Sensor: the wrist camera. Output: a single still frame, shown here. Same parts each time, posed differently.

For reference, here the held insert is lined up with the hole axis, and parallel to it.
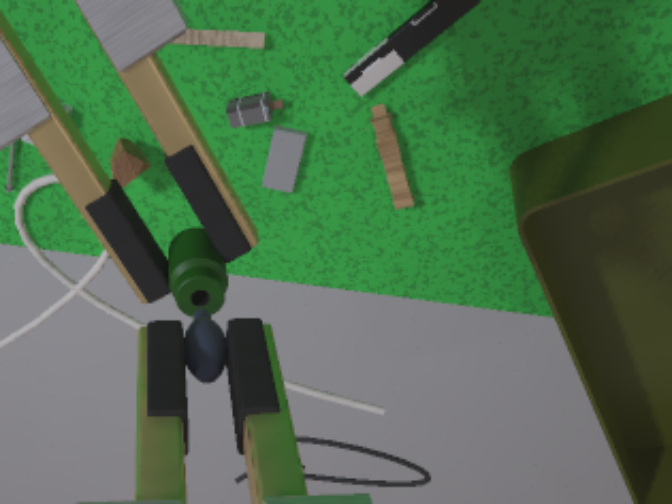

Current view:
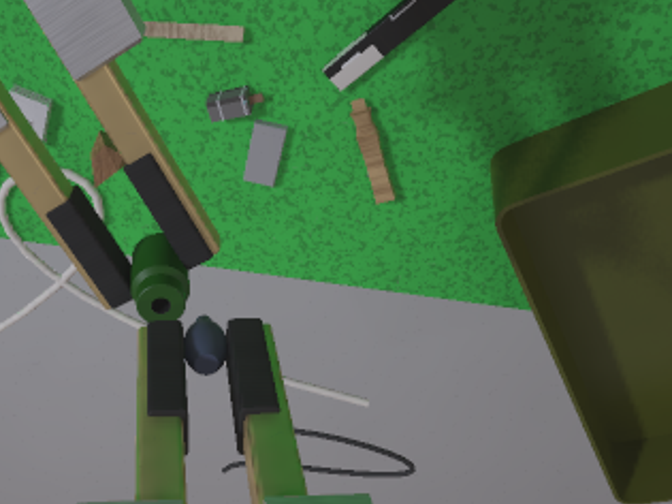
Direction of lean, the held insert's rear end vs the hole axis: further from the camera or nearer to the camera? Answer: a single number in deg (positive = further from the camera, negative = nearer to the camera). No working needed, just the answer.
-13
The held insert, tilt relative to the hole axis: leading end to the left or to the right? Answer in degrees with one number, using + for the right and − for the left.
1
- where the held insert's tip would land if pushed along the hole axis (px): (202,305)

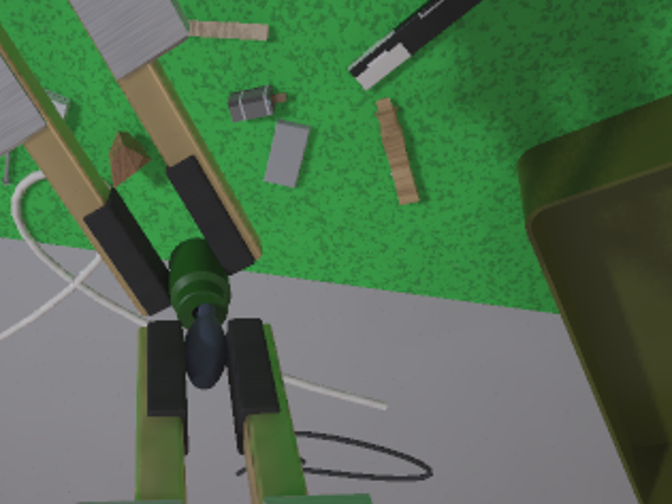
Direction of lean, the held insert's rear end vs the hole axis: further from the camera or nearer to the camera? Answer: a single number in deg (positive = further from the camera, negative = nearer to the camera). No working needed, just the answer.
10
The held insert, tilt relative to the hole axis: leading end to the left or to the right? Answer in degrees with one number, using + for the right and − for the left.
6
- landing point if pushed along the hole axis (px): (206,308)

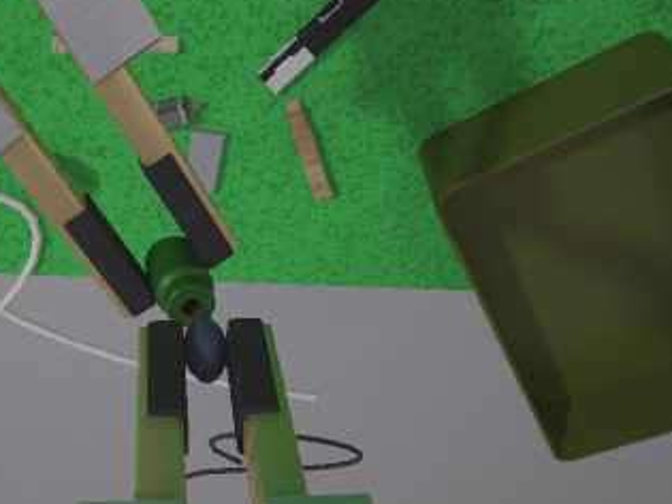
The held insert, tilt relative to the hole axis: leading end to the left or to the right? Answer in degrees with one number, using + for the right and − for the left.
10
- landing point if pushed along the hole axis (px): (197,305)

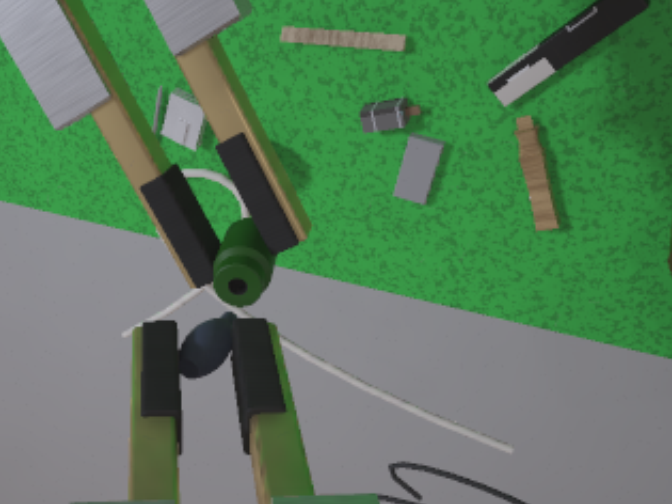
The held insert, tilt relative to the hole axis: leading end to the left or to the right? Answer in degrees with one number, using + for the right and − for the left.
15
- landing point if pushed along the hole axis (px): (238,295)

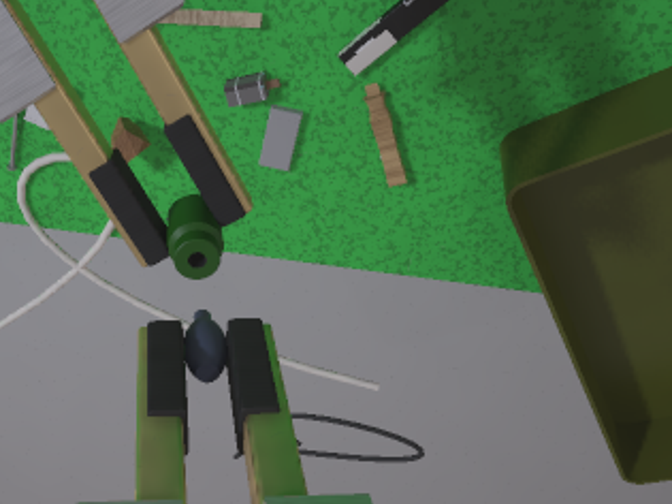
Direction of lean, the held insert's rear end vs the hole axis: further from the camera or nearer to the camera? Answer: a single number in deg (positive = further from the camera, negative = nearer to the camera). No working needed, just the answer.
-2
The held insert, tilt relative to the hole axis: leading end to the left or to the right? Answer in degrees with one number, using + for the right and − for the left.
0
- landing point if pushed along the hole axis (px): (197,265)

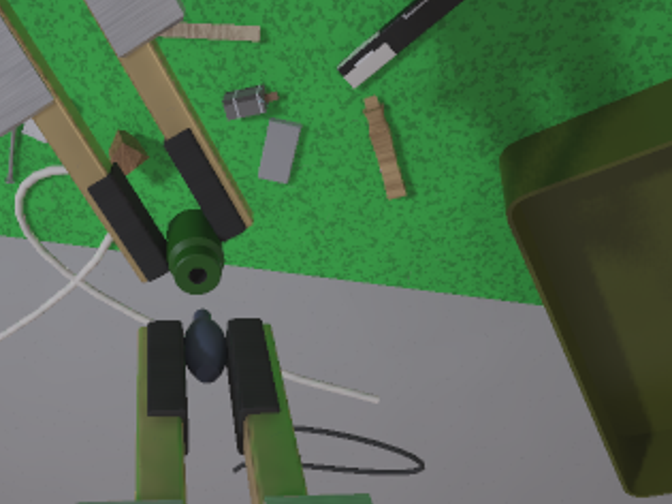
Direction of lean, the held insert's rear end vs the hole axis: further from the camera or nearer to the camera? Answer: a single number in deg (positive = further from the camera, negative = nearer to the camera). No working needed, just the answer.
0
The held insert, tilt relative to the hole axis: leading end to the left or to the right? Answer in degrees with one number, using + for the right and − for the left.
0
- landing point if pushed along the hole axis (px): (197,275)

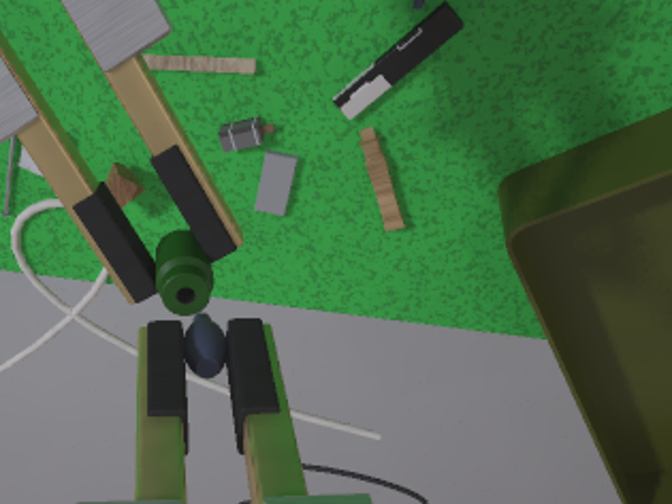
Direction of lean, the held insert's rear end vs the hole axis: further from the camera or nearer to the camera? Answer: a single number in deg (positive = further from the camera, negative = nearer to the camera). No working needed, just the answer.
-3
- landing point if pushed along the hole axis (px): (199,299)
